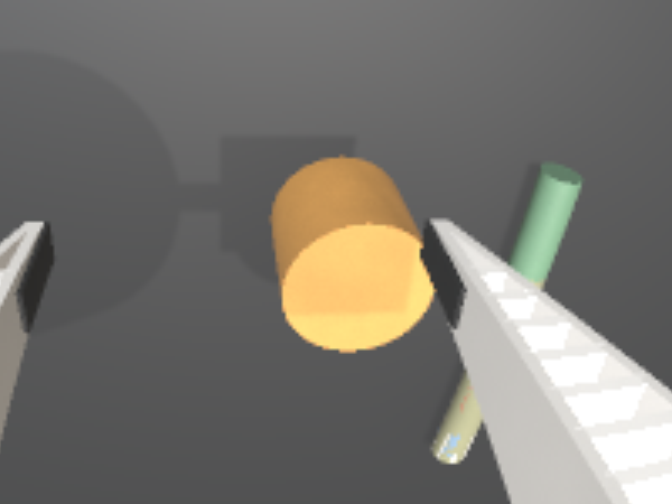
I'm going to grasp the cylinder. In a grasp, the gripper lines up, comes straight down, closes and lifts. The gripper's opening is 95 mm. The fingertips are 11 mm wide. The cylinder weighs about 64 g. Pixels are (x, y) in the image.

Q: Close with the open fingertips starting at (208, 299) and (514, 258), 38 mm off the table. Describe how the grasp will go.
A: It's held firmly, and lifts cleanly.
